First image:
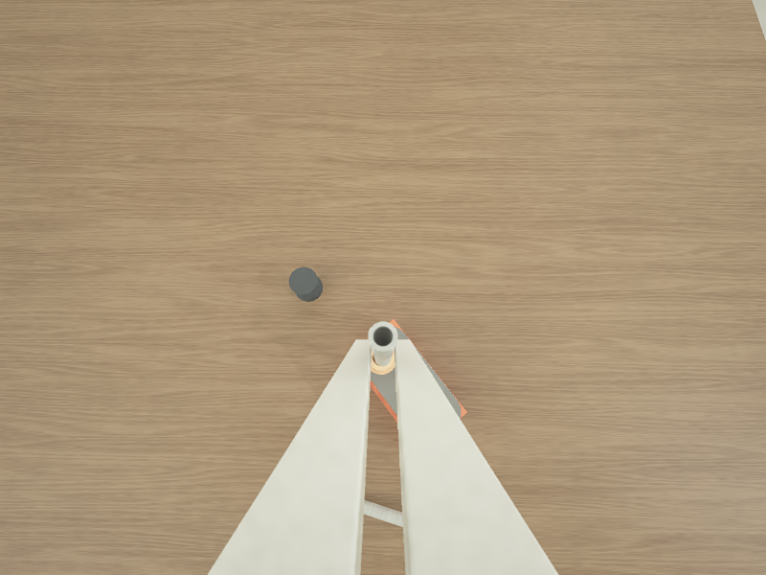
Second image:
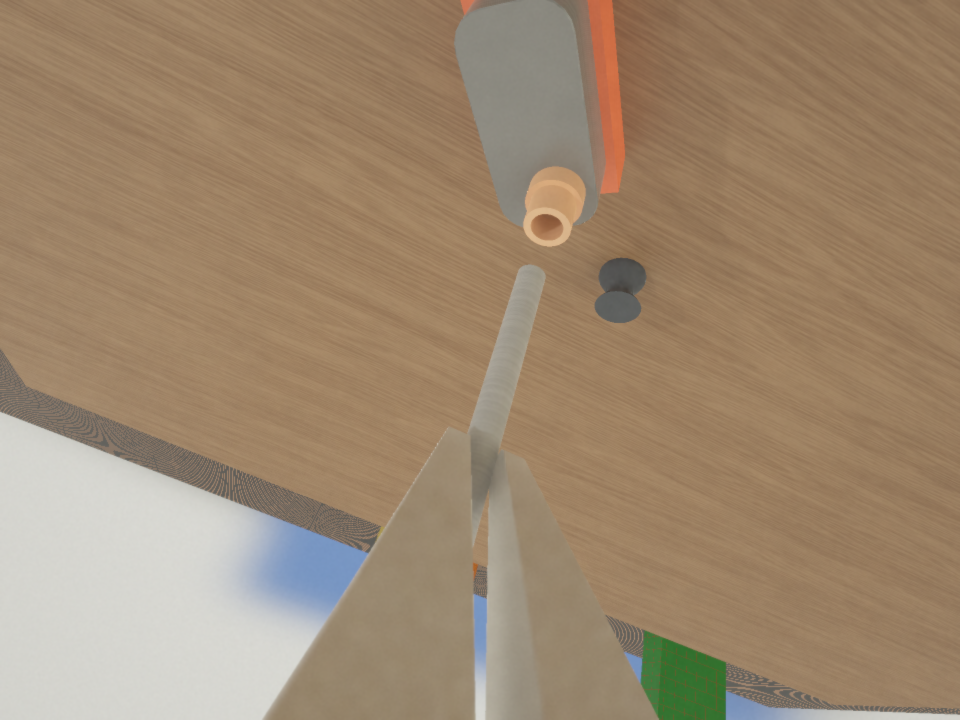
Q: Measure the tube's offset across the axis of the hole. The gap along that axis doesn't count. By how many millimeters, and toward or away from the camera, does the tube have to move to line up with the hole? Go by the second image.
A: 2.8 mm away from the camera.
